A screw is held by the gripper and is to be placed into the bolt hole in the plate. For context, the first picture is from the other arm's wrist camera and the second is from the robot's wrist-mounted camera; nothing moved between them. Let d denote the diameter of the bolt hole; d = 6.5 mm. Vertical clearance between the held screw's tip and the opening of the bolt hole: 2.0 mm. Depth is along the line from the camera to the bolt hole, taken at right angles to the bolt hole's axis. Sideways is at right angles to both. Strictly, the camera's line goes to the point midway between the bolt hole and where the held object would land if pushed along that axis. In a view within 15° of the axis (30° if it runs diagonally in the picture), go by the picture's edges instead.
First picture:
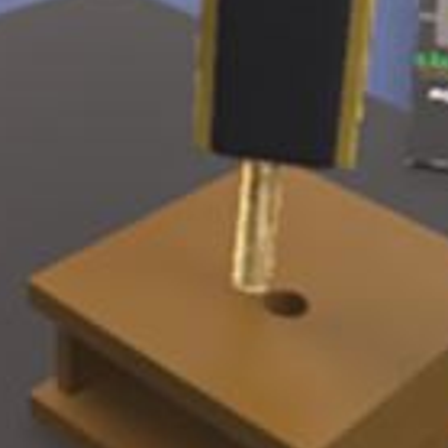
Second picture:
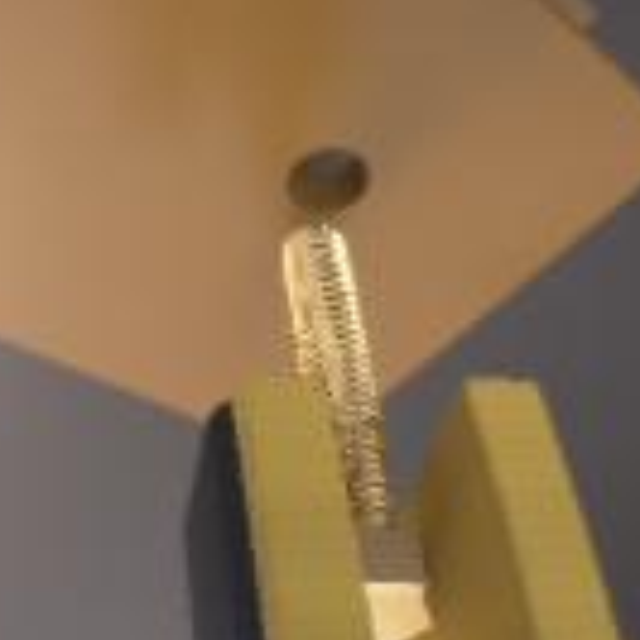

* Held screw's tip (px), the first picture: [251, 283]
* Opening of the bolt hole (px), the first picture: [285, 303]
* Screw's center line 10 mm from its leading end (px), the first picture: [258, 218]
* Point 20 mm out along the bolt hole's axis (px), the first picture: [301, 175]
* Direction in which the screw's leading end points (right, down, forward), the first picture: [-0.06, 0.88, 0.47]
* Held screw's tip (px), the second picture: [313, 246]
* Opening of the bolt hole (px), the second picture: [328, 181]
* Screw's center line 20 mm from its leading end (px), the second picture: [347, 448]
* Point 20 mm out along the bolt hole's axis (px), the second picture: [386, 375]
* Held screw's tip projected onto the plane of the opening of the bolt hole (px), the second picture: [308, 230]
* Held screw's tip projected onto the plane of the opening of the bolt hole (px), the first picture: [250, 295]
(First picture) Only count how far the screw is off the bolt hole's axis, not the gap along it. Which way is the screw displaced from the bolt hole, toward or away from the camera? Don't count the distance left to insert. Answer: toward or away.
away
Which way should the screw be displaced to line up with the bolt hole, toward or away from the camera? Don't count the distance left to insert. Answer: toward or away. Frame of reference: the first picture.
toward
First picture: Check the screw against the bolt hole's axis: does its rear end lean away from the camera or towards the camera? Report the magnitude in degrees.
3° away
